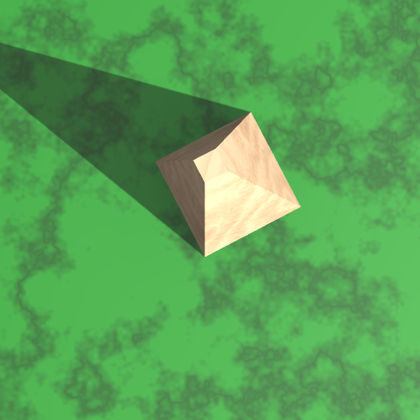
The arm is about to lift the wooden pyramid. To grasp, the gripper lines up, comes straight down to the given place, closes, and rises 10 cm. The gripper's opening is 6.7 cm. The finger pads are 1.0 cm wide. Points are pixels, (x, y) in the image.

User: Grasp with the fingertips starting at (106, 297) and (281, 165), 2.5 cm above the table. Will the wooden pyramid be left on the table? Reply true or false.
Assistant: false
